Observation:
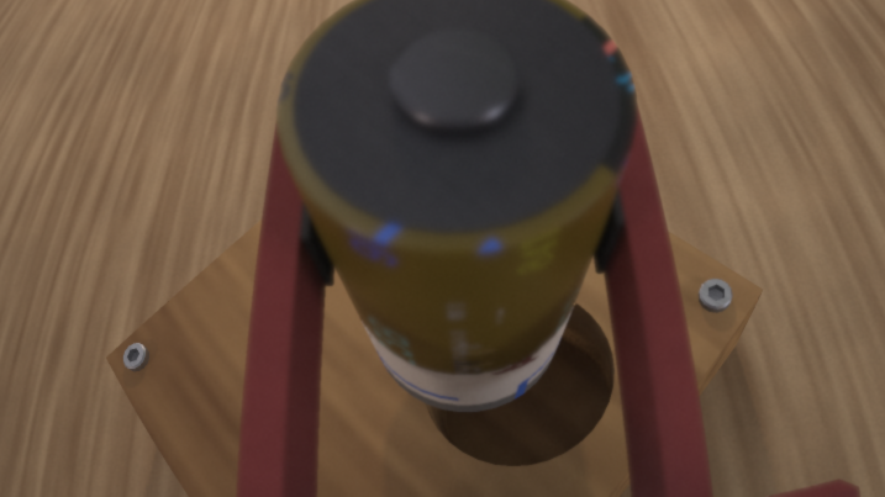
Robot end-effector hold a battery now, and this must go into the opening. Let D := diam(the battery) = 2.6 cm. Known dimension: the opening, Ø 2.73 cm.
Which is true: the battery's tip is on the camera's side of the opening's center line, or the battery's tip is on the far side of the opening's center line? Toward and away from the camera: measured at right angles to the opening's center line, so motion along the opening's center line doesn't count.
far side
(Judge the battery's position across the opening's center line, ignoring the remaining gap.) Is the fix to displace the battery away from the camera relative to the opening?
No
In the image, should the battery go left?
No
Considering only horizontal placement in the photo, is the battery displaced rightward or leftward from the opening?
It's displaced leftward.
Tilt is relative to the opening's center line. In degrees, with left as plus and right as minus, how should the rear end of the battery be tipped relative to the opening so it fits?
+7°
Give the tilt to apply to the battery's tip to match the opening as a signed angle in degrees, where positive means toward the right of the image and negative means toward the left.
+7°
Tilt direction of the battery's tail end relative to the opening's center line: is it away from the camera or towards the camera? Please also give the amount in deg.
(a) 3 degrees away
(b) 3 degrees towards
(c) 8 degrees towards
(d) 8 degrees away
c
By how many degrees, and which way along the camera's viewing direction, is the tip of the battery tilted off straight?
8° away from the camera
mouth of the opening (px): [517, 372]
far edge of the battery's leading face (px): [441, 243]
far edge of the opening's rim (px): [488, 293]
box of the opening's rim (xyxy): [422, 287, 614, 466]
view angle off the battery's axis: 19 degrees
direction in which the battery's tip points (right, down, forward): [0.05, 0.55, 0.83]
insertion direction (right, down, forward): [0.20, 0.63, 0.75]
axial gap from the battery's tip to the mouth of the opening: 4.9 mm
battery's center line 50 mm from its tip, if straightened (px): [356, 43]
